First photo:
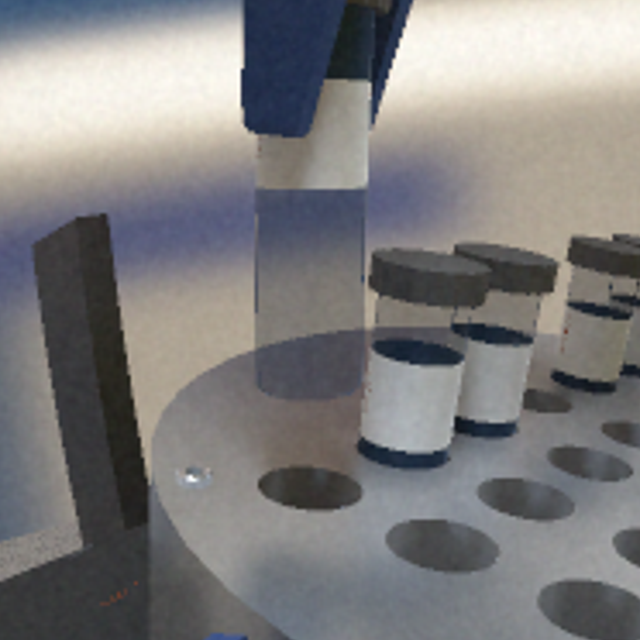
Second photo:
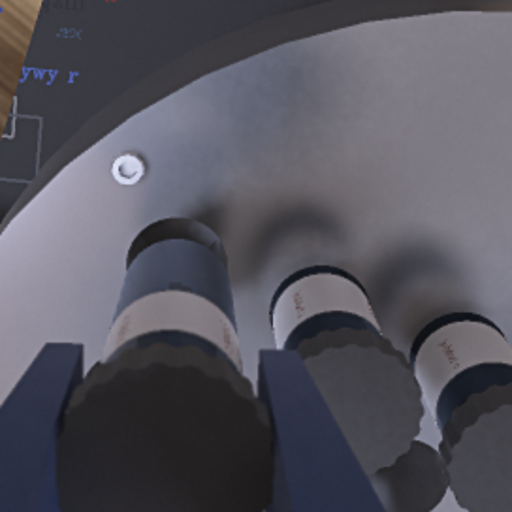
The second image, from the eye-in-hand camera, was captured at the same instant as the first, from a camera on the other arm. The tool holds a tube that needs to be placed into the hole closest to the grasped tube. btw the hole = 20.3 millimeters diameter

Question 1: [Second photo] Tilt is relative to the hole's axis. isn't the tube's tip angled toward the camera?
no
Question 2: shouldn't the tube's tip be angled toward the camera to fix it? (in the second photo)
yes
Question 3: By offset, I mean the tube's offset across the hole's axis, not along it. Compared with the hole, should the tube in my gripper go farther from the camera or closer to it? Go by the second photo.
It should go farther from the camera.
